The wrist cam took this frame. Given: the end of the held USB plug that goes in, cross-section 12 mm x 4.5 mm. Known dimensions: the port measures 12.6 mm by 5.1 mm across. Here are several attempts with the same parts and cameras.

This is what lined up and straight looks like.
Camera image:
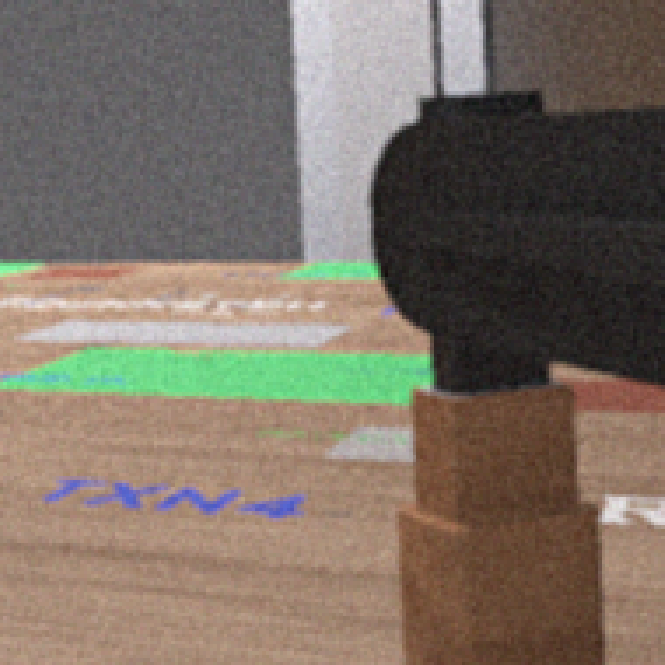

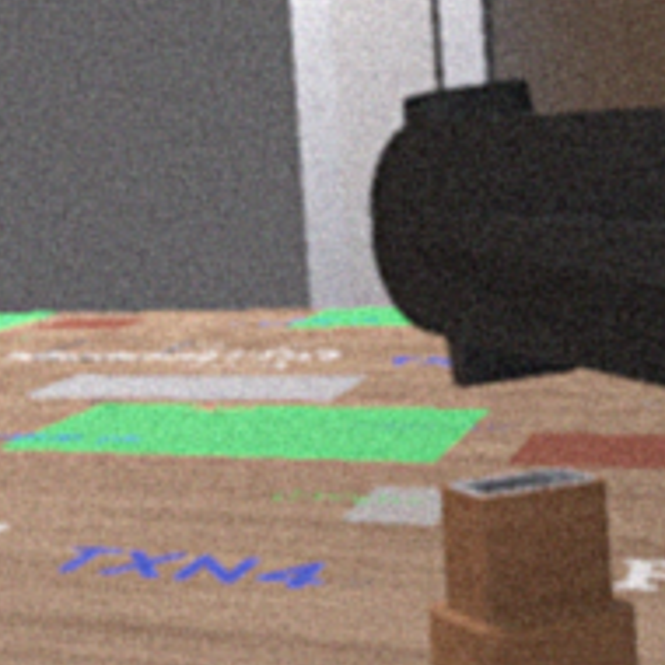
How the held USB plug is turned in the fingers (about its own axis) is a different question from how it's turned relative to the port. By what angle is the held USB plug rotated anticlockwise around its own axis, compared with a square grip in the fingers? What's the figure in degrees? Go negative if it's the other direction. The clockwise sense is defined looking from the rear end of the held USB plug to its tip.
-13
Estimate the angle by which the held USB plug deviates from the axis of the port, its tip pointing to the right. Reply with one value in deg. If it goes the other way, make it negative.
6
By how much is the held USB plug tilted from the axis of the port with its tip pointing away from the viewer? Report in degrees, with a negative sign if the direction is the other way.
-6
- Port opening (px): [521, 481]
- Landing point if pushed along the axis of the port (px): [521, 481]
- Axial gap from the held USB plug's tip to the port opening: 10.7 mm

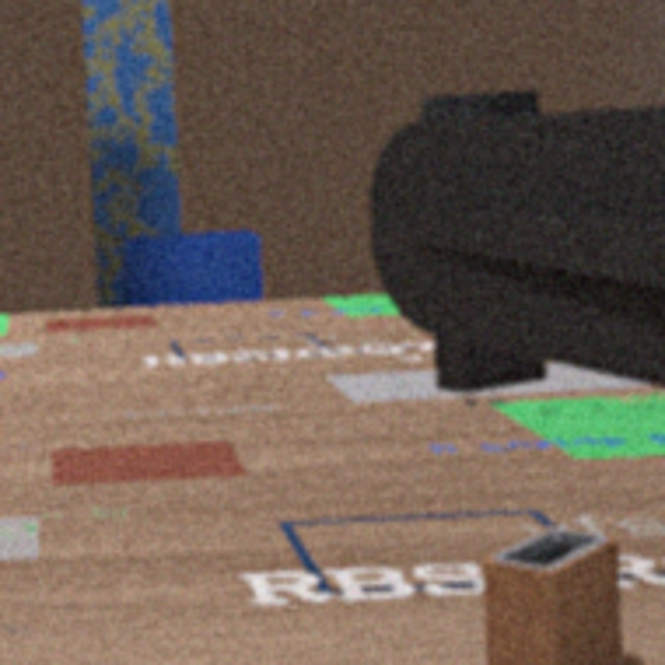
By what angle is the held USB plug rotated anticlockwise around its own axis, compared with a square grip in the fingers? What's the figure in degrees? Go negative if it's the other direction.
11
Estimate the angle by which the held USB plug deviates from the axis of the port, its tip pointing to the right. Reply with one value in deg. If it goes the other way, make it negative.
0
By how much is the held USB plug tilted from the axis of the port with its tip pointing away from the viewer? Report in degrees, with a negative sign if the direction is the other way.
0
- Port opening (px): [551, 548]
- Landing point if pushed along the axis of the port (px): [498, 539]
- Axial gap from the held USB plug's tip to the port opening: 16.6 mm

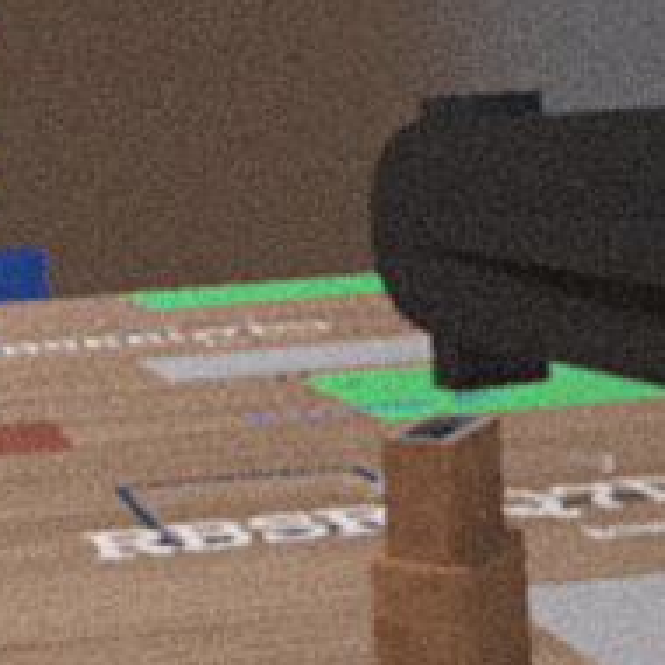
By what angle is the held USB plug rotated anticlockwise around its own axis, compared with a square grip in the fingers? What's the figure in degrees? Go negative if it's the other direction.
3
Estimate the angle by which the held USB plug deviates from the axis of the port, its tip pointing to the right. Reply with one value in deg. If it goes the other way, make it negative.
-1
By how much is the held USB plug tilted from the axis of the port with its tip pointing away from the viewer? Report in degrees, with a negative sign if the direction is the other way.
0
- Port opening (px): [441, 426]
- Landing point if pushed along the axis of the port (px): [494, 429]
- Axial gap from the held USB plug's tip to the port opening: 4.8 mm

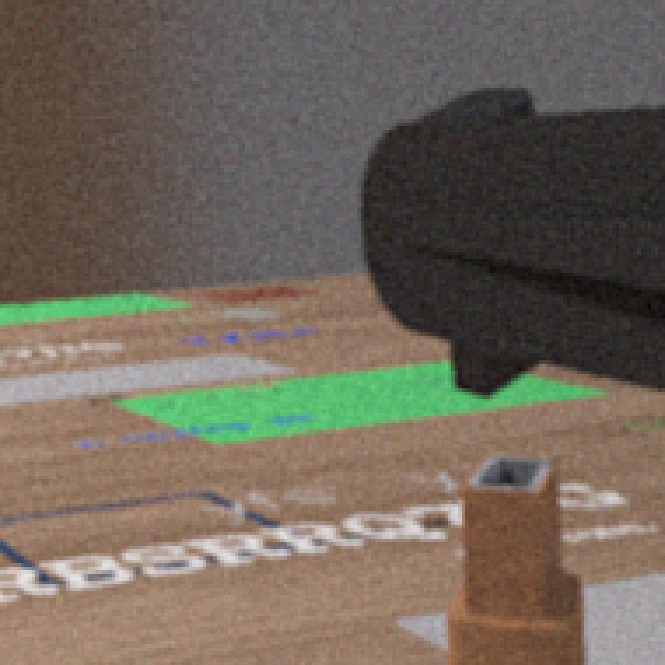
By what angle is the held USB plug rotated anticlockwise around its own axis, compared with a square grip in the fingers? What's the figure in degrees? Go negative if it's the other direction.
17
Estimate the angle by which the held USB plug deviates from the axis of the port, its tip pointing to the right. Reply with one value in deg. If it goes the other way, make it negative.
4
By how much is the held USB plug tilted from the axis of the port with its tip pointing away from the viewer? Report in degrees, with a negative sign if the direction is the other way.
19
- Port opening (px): [511, 473]
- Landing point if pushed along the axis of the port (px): [509, 456]
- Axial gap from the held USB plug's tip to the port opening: 9.2 mm

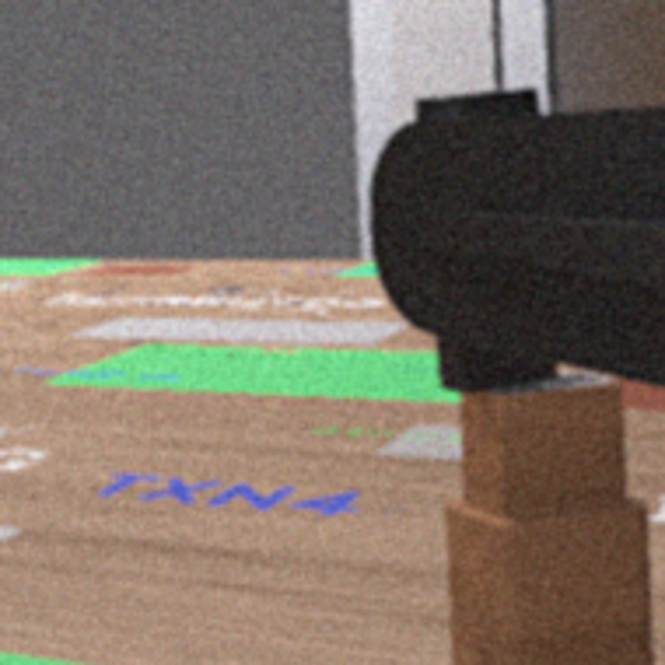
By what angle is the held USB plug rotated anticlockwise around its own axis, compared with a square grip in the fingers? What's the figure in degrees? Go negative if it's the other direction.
0
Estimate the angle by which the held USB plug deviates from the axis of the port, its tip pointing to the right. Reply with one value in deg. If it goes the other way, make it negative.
2
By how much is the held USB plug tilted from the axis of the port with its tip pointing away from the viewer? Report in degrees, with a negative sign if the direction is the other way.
1
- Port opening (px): [540, 383]
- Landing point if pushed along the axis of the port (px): [499, 387]
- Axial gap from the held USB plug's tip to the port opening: 0.4 mm

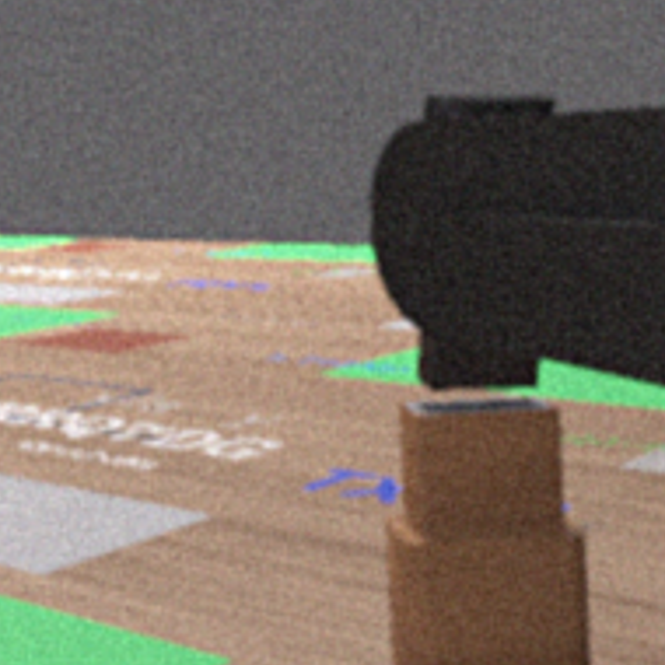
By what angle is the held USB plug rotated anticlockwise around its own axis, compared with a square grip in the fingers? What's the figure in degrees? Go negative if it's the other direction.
-12
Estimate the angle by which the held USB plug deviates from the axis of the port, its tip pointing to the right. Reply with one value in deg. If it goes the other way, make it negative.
-5
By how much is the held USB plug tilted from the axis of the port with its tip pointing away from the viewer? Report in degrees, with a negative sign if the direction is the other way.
4
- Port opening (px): [477, 405]
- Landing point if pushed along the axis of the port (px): [478, 405]
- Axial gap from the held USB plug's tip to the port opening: 2.2 mm

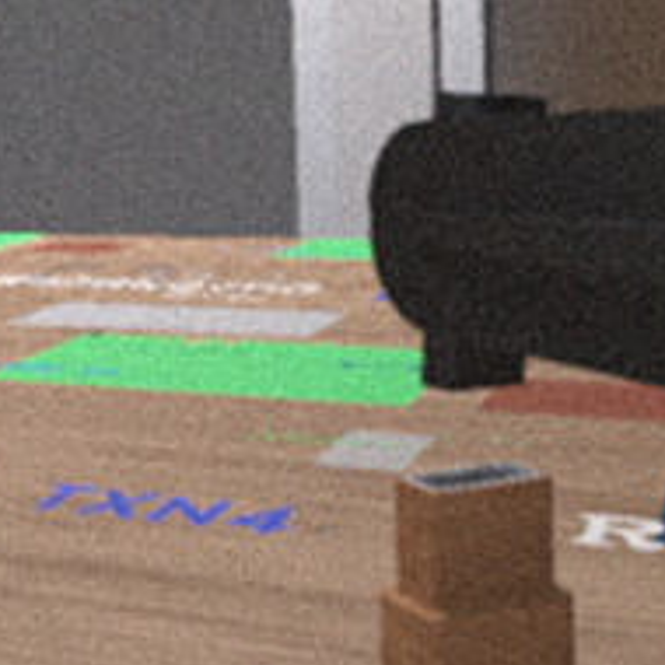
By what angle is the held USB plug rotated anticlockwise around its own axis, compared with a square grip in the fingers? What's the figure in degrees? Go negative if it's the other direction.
17
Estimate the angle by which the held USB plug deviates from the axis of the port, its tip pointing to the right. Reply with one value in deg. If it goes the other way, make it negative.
-4
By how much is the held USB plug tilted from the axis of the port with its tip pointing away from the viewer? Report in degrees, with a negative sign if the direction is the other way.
-3
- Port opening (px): [473, 476]
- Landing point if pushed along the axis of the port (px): [474, 487]
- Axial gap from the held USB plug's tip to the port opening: 11.0 mm
